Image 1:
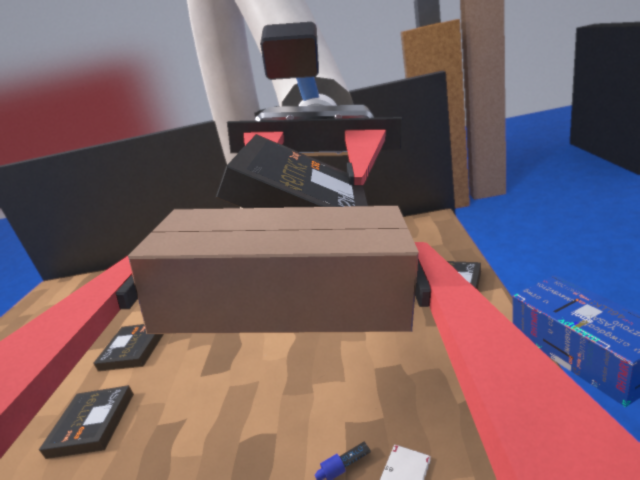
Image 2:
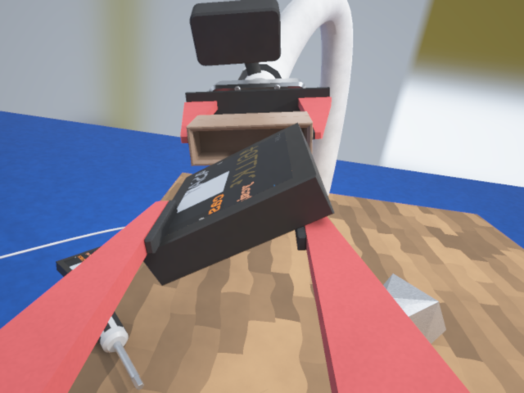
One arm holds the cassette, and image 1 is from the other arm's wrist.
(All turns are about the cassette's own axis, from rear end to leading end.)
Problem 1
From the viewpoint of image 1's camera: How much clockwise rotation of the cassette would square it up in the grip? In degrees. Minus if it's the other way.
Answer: -24.7

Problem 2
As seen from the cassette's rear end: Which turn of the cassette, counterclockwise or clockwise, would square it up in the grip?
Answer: Clockwise
